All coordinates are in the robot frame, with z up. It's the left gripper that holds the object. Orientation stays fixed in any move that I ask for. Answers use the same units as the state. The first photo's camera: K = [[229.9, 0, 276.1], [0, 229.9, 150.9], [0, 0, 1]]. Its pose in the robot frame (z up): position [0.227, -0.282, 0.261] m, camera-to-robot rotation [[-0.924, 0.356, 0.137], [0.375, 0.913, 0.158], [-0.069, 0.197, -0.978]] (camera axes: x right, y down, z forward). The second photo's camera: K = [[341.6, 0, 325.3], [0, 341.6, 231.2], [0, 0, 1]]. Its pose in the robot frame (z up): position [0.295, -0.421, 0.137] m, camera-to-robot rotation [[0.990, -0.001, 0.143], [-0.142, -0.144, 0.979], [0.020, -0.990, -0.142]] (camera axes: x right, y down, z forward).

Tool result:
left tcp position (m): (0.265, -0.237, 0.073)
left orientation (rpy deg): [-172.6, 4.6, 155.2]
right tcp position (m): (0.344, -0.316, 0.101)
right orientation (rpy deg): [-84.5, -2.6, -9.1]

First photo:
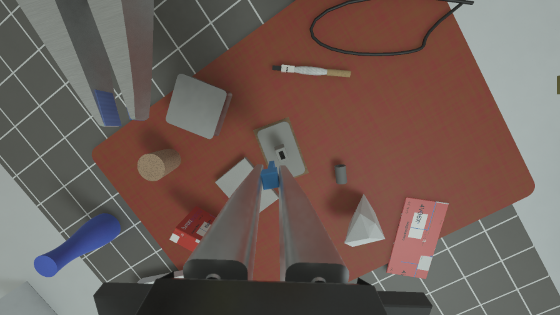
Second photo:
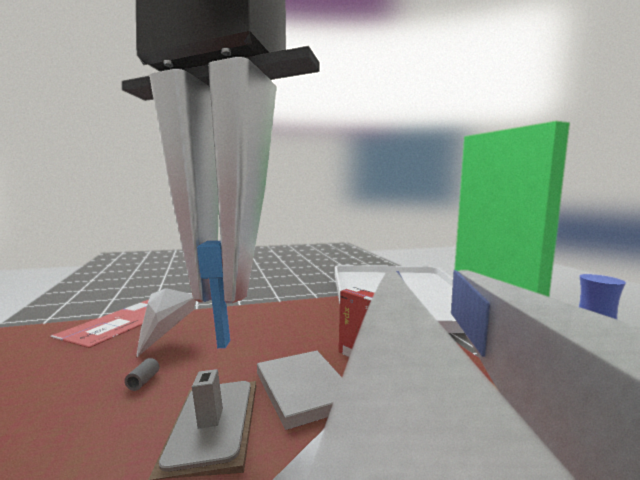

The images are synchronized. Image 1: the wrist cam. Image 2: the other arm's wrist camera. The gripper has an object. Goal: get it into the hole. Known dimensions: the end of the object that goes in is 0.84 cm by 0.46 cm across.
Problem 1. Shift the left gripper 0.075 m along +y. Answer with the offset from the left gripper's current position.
(0.000, 0.075, 0.000)
